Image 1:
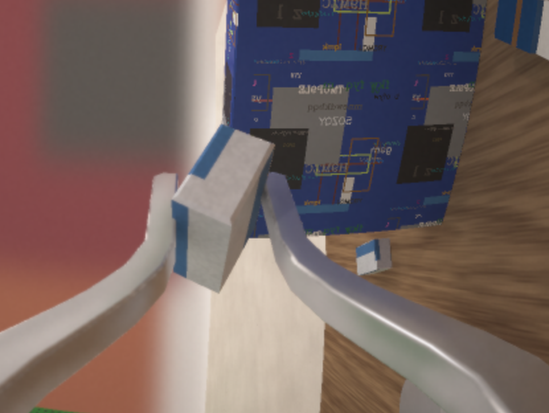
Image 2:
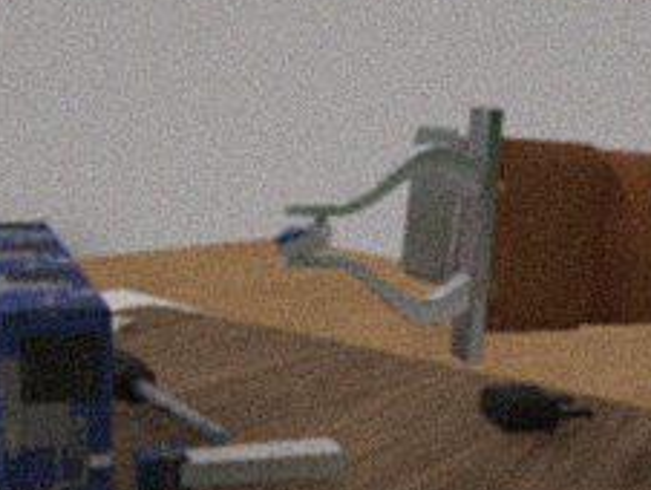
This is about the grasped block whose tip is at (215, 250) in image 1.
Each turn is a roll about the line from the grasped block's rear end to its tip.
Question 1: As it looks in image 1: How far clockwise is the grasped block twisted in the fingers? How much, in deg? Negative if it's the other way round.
28
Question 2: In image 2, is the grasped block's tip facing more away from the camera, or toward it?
Toward
